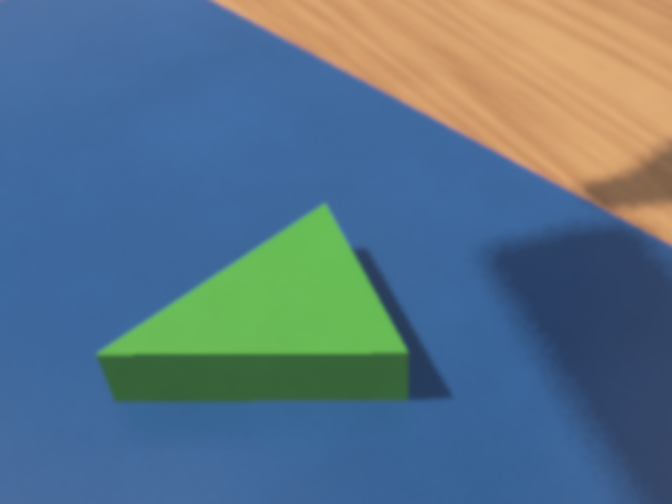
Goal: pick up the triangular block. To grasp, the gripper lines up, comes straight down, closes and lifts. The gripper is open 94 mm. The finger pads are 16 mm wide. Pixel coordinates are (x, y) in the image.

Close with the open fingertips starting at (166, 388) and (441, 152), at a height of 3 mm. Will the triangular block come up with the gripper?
No.
